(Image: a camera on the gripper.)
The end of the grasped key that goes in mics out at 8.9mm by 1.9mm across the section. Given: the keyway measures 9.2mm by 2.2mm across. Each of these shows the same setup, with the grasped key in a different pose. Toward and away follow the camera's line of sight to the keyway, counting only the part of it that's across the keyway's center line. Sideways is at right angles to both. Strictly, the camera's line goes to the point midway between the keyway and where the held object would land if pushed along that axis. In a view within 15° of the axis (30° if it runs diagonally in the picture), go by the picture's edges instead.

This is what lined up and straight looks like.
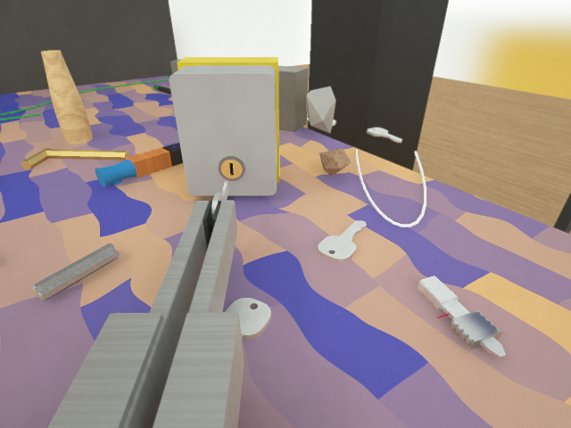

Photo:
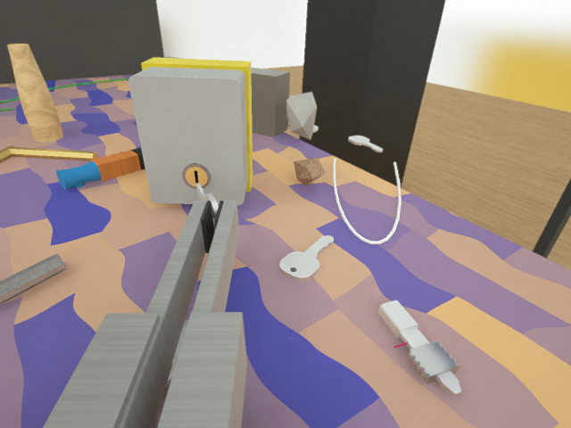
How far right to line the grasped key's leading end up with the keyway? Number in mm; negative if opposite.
-3.1
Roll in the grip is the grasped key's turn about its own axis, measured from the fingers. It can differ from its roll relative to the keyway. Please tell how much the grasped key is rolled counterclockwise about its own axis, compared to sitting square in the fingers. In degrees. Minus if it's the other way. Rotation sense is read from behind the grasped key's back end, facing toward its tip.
0
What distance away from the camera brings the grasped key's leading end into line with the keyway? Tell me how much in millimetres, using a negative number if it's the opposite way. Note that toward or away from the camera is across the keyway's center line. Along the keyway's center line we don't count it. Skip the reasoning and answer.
1.9
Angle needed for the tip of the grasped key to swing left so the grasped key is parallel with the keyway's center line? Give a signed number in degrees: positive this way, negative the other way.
-23

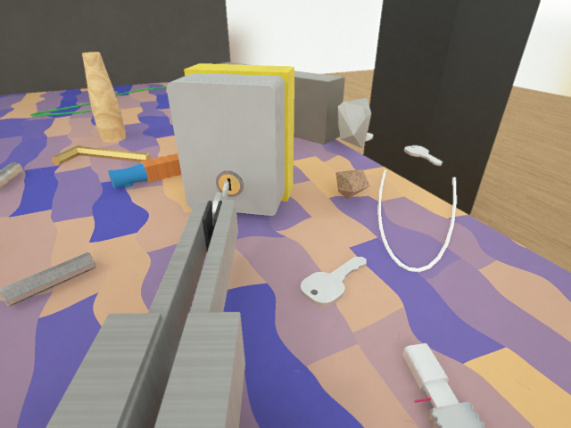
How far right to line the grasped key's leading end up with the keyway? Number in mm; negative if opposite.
1.3
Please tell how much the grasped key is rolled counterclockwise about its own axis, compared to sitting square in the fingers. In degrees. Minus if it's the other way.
-3
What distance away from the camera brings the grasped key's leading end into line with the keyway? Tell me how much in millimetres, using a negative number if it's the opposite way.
1.7
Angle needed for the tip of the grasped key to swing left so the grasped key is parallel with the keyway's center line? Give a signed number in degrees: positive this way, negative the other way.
-9

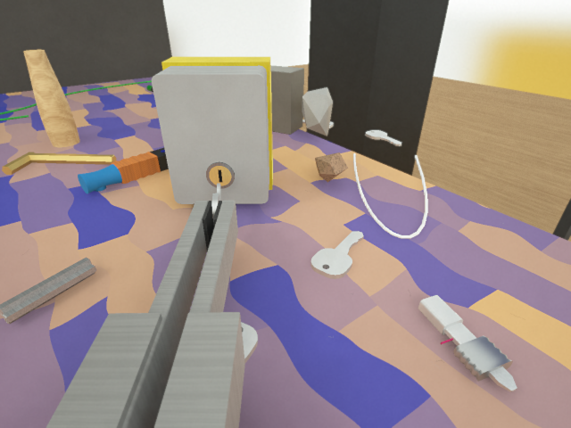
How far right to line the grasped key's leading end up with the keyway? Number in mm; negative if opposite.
-1.6
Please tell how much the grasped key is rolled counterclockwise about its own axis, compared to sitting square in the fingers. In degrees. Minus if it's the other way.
0
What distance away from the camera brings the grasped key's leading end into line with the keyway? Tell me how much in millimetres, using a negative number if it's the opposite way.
-3.5
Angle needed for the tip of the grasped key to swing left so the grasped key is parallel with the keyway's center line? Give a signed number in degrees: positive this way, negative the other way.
-6

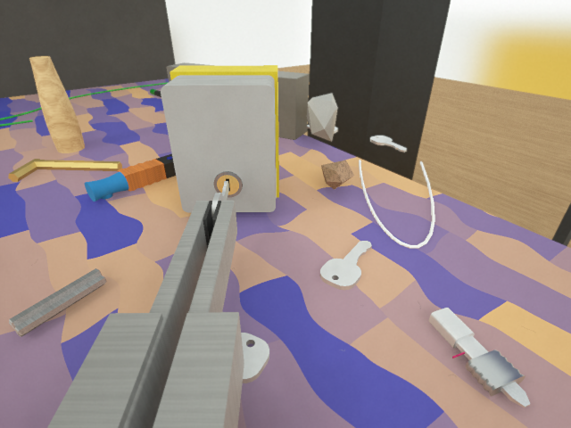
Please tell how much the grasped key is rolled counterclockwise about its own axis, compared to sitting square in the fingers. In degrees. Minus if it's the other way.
0
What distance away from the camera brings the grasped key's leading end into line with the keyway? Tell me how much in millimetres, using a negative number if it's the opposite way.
2.9
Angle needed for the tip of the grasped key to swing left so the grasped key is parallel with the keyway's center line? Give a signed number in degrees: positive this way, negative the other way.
0

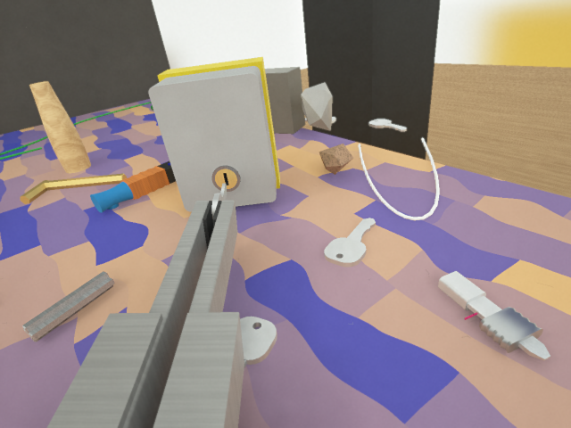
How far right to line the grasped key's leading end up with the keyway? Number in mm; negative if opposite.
-0.6
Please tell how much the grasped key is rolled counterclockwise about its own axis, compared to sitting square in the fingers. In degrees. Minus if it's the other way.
0
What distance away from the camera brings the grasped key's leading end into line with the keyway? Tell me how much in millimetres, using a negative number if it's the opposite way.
-1.5
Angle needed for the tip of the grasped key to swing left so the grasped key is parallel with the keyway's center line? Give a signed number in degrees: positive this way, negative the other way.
-1

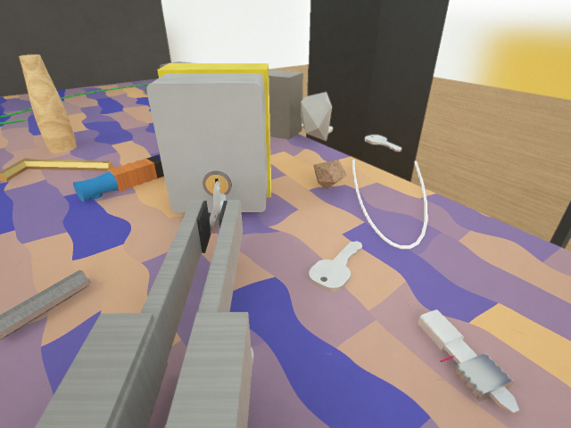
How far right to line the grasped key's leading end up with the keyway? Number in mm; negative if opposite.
0.4
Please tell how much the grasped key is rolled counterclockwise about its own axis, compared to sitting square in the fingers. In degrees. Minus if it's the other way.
-24
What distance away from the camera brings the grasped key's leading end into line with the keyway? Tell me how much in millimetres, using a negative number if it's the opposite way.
1.3
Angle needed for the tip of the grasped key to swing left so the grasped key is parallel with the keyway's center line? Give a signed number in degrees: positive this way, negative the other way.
-9

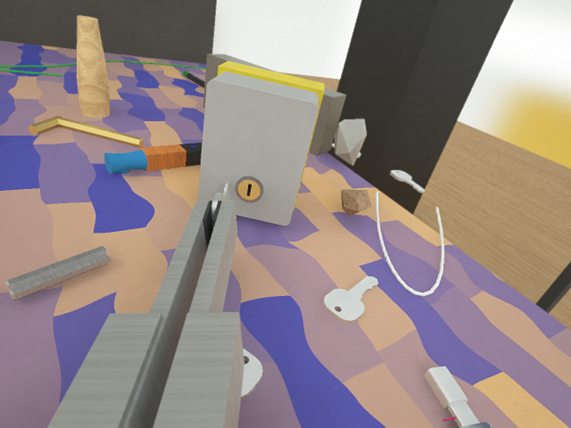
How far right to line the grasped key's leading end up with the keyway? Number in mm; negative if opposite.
13.3
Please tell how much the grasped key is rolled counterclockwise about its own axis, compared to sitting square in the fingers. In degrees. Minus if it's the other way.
0
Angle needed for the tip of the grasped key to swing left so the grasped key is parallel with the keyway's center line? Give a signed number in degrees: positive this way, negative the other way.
-4
